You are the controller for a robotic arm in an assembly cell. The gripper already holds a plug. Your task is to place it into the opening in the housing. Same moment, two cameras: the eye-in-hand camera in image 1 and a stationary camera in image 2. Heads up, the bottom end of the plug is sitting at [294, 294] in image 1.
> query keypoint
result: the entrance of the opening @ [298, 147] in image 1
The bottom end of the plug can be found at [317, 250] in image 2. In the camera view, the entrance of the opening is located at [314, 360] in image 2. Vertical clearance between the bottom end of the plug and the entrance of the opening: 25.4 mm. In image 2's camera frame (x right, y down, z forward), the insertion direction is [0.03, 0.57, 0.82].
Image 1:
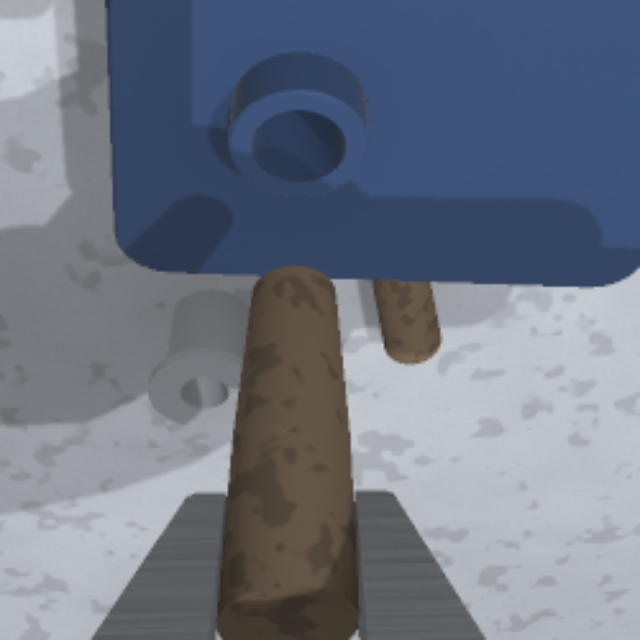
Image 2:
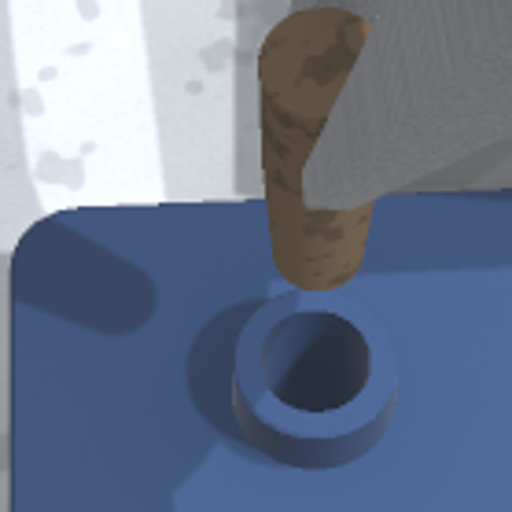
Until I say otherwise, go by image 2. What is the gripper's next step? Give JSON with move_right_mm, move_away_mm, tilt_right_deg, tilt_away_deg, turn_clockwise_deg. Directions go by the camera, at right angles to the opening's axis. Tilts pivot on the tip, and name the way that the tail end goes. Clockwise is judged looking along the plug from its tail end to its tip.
{"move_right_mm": 0.1, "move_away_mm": -0.2, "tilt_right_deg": 0, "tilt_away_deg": 0, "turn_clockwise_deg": 0}
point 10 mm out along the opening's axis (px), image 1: [298, 199]
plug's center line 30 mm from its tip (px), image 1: [289, 547]
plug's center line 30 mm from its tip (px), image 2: [323, 101]
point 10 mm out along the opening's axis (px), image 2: [316, 320]
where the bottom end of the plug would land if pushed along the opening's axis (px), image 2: [313, 358]
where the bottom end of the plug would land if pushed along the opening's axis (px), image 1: [297, 147]
